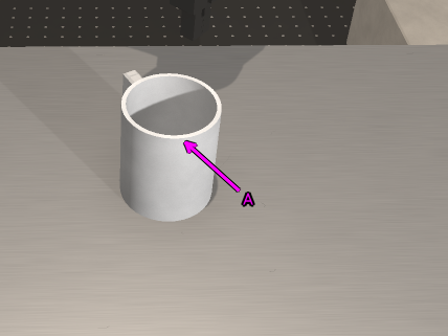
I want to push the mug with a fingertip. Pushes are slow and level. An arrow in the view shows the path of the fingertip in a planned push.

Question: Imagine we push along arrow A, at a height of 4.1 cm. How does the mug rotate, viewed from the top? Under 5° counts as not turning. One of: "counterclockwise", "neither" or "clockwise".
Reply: counterclockwise
